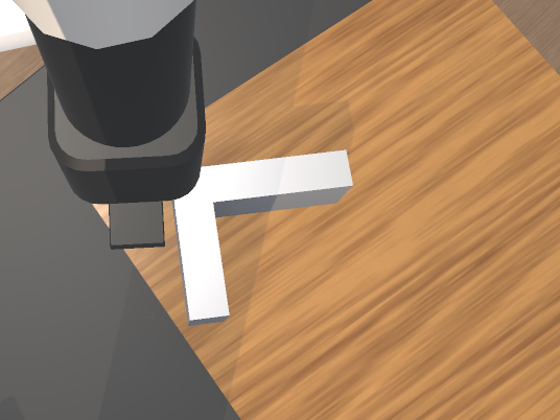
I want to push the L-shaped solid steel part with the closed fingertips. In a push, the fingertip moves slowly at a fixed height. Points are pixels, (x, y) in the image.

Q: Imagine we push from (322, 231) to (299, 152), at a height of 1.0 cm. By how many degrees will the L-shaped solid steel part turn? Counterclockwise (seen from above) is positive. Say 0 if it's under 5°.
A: 33
